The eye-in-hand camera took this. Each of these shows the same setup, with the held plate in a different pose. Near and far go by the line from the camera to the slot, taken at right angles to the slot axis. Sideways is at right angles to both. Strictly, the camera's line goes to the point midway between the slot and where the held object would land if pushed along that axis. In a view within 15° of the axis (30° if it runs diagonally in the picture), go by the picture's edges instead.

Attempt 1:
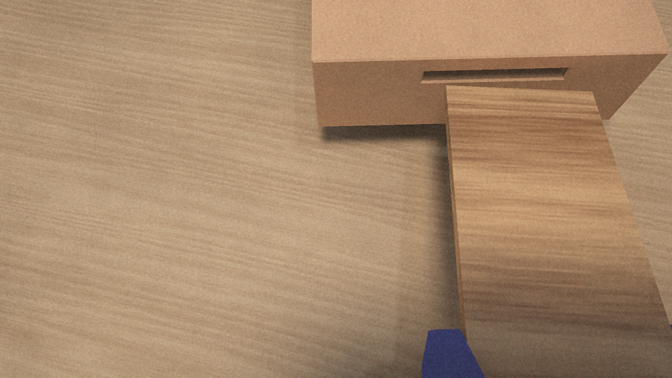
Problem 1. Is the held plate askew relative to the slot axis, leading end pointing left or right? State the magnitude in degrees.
0°
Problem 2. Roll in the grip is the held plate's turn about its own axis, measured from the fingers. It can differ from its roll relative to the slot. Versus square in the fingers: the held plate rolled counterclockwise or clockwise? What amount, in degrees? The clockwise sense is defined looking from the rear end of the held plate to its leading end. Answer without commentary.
0°
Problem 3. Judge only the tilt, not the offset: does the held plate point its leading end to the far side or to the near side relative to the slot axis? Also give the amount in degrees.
12° to the far side
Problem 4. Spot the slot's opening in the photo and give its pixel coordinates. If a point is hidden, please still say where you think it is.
(494, 75)
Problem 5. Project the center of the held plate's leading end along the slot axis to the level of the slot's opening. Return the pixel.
(513, 79)

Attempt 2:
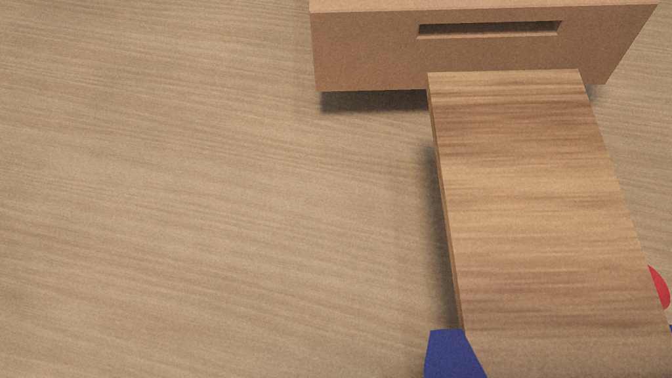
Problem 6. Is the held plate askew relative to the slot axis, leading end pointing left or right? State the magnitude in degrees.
0°
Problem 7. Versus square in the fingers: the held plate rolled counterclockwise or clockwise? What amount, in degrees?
0°
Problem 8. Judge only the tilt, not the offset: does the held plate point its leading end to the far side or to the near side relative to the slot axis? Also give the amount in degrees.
0°
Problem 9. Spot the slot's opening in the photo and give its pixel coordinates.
(489, 29)
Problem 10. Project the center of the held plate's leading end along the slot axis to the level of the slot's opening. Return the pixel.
(489, 29)

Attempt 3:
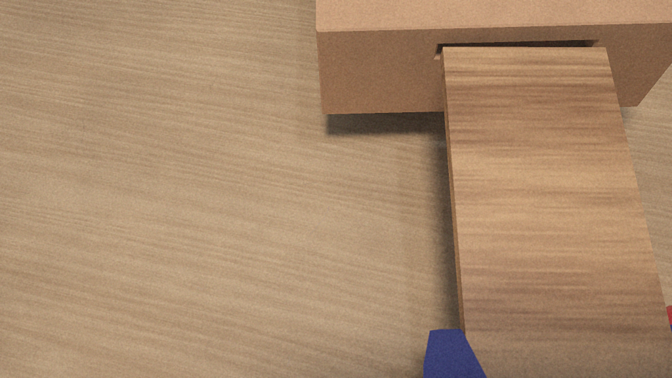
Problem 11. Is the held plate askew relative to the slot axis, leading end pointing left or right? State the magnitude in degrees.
5° right
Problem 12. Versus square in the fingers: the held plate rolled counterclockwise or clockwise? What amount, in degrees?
0°
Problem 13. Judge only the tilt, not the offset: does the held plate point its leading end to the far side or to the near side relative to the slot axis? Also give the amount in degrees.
6° to the near side
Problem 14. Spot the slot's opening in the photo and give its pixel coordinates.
(514, 49)
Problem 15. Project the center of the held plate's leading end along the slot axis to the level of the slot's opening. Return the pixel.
(518, 42)

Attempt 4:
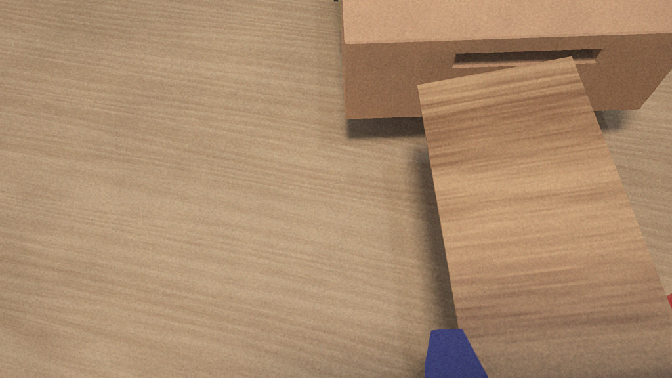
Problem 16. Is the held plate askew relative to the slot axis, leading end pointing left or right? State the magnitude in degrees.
1° left
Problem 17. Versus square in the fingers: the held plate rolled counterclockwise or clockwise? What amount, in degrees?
12° counterclockwise
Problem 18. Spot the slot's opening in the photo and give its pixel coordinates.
(527, 58)
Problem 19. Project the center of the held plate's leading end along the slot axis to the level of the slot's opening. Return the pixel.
(486, 54)

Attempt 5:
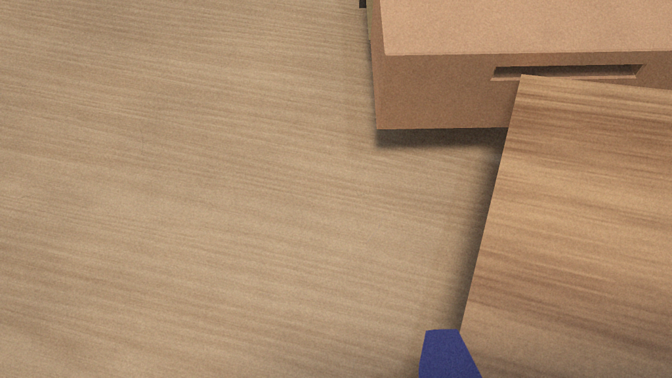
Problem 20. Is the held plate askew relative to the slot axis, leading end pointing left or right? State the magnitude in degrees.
17° right
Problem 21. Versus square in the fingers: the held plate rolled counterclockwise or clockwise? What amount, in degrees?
10° counterclockwise
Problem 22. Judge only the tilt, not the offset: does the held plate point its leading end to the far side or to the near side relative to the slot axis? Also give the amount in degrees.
12° to the far side
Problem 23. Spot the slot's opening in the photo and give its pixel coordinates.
(567, 72)
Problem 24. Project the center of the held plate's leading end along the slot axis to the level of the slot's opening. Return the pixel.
(591, 66)

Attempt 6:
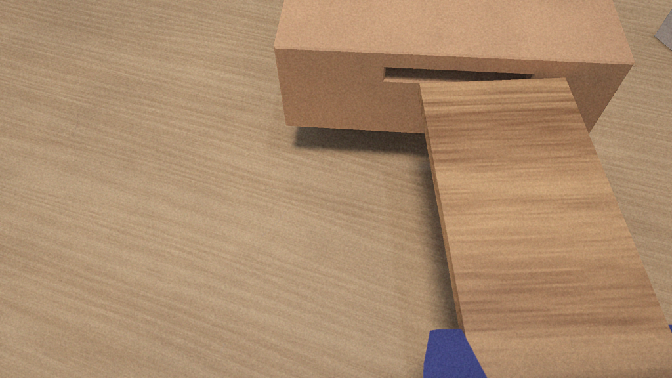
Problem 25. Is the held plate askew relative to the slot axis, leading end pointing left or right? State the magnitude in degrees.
7° left
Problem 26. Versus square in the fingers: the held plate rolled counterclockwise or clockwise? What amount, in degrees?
0°
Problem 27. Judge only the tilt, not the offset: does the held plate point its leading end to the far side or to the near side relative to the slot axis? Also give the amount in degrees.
2° to the near side
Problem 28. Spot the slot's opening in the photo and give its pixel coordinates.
(457, 77)
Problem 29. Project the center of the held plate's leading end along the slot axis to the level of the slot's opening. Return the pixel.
(489, 78)

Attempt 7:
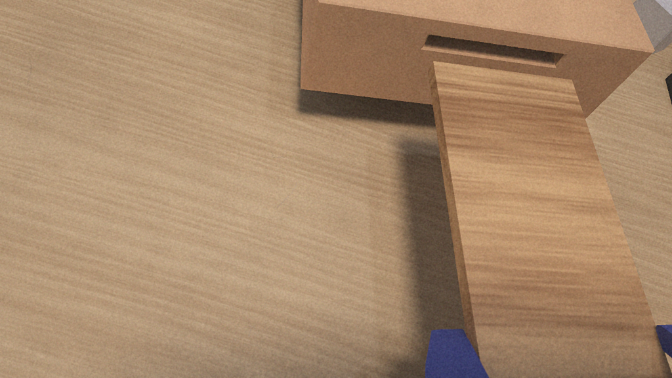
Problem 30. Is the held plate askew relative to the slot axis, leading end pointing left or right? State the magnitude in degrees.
0°
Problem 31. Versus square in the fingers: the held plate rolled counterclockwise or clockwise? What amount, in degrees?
12° clockwise
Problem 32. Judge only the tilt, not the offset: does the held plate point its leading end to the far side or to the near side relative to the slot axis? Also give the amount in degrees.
0°
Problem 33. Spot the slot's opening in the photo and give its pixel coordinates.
(494, 51)
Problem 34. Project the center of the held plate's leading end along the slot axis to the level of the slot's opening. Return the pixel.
(494, 51)

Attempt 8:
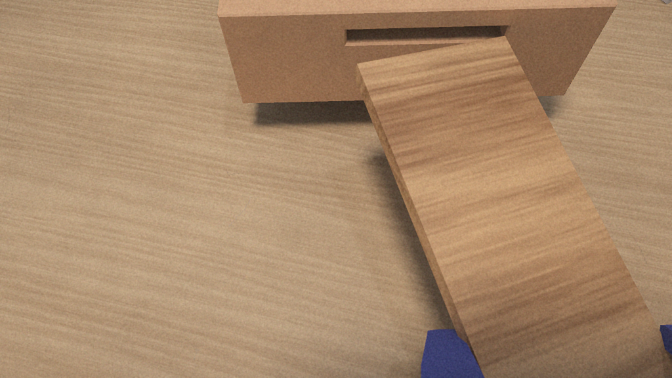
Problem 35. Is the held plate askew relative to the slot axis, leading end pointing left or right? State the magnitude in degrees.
14° left
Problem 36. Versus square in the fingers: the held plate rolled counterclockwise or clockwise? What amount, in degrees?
12° clockwise
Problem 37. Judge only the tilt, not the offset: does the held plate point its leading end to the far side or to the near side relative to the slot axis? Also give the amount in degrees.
16° to the near side
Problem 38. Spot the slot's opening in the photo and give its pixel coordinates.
(426, 35)
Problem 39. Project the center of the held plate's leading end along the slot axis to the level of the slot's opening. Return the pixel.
(427, 28)
